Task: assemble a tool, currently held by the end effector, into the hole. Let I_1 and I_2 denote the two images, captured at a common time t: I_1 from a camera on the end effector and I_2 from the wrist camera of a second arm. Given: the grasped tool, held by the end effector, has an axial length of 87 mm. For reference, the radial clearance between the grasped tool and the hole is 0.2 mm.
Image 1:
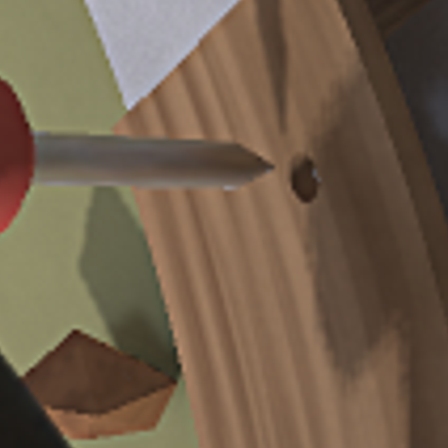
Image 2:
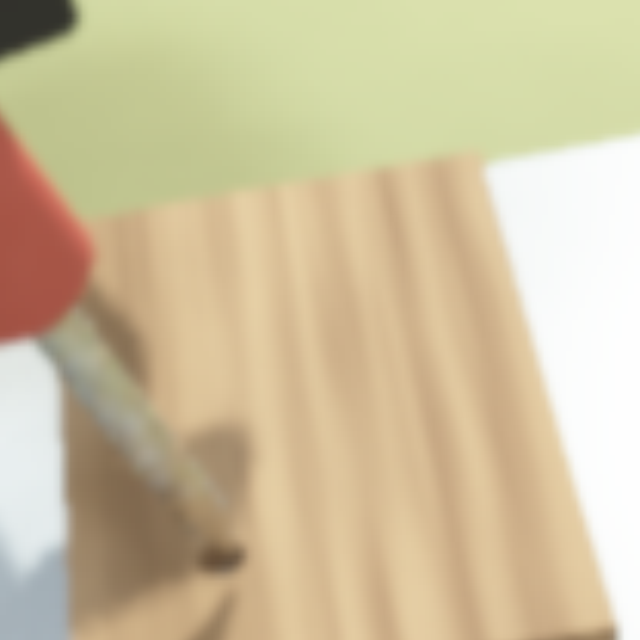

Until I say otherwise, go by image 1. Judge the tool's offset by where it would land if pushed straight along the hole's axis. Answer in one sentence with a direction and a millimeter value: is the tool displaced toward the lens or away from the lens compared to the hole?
It is displaced 1.6 mm away from the lens.
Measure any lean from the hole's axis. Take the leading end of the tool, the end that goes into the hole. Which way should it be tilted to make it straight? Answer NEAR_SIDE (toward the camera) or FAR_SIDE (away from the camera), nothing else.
NEAR_SIDE
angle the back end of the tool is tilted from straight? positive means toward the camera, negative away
+14°
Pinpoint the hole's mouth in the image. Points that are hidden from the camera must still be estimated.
(303,177)
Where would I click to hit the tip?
(272,167)
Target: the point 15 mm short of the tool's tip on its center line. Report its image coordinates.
(158,162)
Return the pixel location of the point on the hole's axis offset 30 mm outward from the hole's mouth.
(16,259)
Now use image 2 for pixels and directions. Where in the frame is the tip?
(235,551)
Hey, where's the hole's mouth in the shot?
(221,558)
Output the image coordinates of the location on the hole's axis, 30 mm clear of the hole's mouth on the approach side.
(136,251)
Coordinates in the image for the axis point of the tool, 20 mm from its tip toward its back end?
(113,399)
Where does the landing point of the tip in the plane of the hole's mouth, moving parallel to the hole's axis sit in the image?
(239,569)
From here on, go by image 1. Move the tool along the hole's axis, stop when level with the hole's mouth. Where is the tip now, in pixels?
(288,162)
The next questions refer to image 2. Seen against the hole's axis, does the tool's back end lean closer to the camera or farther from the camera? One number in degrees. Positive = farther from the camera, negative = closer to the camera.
-6
